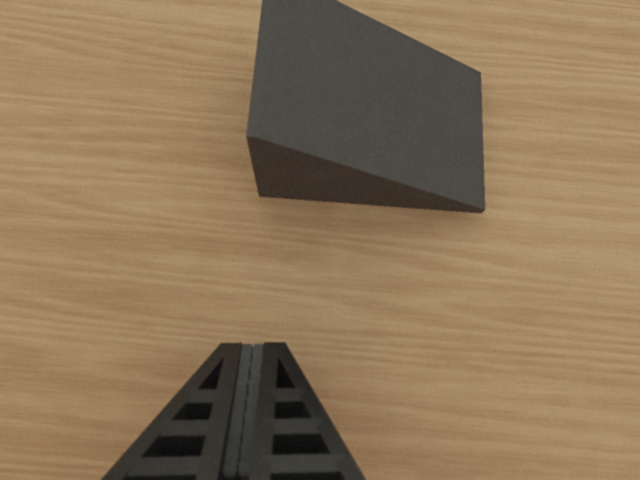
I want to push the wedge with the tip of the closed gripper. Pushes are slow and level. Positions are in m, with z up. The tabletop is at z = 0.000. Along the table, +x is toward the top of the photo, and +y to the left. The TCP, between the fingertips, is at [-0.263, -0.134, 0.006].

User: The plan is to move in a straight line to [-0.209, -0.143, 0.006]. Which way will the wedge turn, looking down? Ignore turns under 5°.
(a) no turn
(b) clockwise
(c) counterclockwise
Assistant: b

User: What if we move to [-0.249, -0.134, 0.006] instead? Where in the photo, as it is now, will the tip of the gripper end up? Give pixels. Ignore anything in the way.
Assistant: [257, 305]
